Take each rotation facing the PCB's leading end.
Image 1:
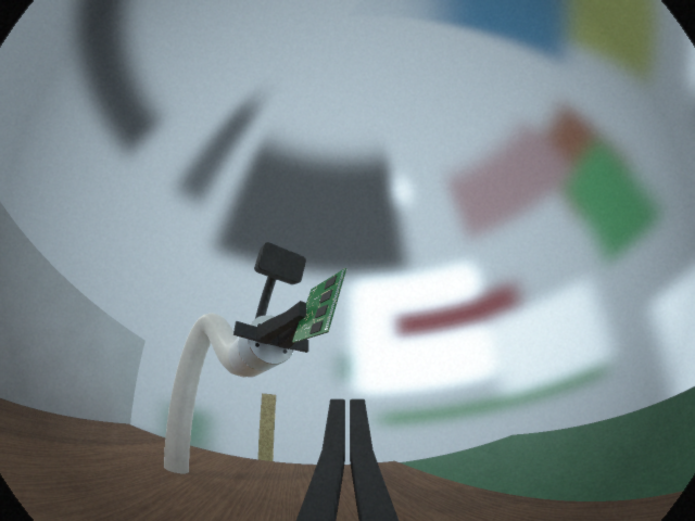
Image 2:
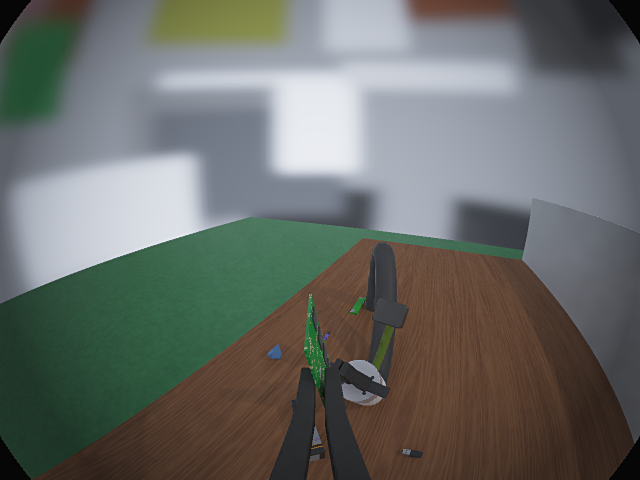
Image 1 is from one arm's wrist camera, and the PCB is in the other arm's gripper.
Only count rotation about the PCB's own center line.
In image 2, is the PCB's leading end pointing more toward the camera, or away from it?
Away

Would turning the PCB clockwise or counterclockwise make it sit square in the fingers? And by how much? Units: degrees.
Counterclockwise, 13 degrees
